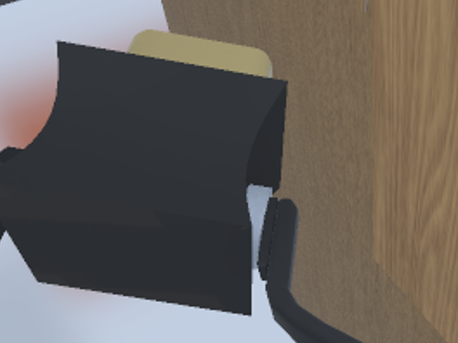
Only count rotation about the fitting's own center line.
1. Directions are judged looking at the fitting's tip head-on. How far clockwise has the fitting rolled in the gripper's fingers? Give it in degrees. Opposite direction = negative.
-11

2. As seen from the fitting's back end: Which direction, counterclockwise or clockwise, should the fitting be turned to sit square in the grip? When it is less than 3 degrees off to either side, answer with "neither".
Counterclockwise

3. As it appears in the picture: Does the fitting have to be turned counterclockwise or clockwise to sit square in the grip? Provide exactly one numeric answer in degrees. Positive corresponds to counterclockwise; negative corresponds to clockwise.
+11
